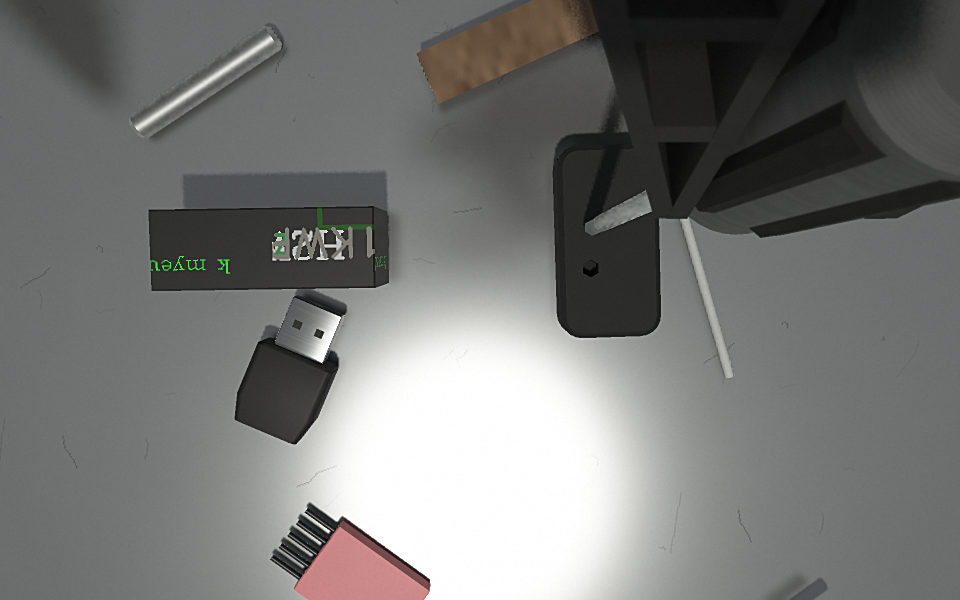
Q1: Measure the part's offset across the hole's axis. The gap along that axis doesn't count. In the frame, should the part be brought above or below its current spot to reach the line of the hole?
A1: Below
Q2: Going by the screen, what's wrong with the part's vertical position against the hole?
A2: It's high
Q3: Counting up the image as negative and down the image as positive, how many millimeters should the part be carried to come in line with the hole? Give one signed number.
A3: +9 mm
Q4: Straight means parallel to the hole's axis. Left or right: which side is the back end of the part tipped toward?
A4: Right
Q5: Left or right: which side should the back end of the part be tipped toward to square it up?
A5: Left
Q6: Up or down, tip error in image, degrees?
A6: Down 4°
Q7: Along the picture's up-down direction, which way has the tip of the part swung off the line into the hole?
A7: Downward
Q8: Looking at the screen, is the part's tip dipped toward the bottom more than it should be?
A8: Yes
